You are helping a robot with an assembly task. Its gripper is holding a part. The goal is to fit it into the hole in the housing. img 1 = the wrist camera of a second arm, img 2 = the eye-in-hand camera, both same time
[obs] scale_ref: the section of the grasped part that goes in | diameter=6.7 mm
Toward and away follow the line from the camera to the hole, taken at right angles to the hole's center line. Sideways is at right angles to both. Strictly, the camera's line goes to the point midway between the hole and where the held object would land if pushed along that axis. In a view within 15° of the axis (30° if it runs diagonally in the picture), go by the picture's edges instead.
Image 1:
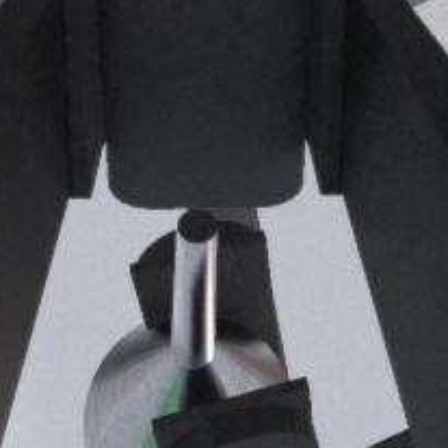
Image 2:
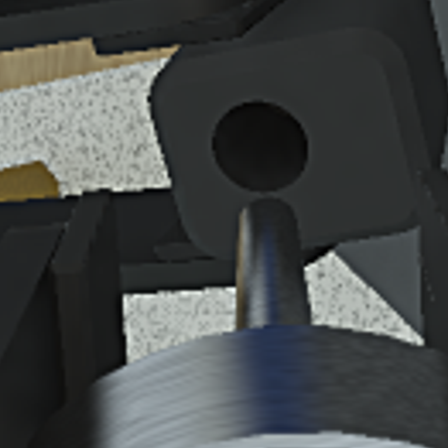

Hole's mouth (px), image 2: (260, 147)
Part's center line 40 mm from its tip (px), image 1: (191, 375)
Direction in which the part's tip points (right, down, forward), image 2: [-0.04, -0.34, 0.94]
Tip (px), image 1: (197, 225)
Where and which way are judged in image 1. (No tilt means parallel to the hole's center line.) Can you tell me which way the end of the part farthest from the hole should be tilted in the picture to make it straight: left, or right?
Right
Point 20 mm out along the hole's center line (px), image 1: (216, 276)
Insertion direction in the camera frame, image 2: [0.17, -0.35, 0.92]
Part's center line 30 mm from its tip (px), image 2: (278, 396)
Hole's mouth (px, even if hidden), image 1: (216, 155)
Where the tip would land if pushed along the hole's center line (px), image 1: (196, 139)
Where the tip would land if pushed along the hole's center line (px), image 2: (294, 165)
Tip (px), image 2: (268, 223)
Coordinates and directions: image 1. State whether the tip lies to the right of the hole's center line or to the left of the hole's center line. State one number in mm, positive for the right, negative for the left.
-2.5
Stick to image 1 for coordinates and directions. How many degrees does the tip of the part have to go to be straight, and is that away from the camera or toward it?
12°, away from the camera
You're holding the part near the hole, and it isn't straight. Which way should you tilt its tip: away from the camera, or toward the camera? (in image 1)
away
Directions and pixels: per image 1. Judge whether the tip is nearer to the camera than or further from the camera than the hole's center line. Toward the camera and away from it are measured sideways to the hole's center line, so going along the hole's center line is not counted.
Further
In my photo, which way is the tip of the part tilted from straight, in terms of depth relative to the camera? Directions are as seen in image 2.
Away from the camera
